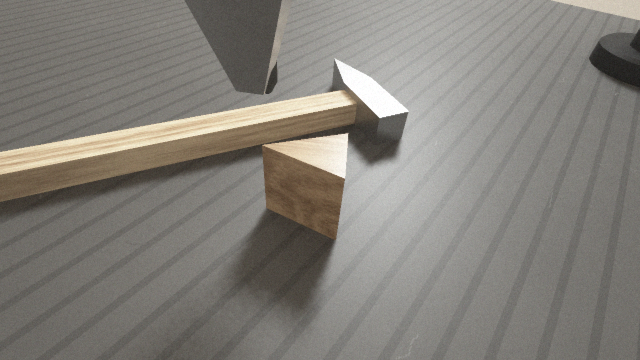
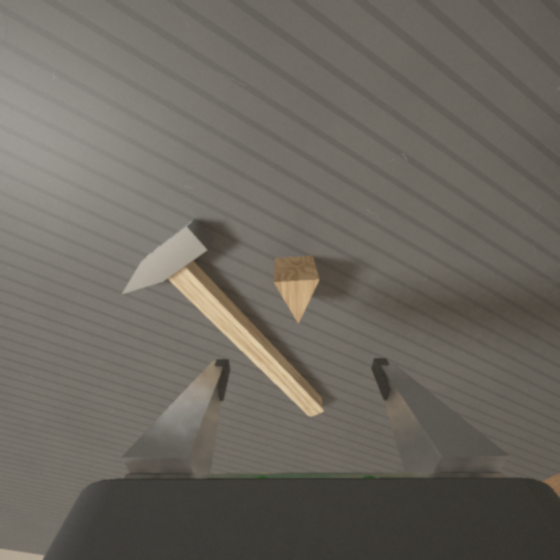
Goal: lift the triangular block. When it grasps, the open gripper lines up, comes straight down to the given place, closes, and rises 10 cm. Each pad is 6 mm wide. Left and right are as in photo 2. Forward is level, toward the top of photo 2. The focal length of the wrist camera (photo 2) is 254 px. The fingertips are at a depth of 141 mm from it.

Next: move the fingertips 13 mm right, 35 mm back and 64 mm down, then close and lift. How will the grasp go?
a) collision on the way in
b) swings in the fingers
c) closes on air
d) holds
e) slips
c

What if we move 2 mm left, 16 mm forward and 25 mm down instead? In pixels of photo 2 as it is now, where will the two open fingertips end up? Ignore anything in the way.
(232, 313) and (361, 312)

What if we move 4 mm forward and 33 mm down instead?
(238, 321) and (357, 320)
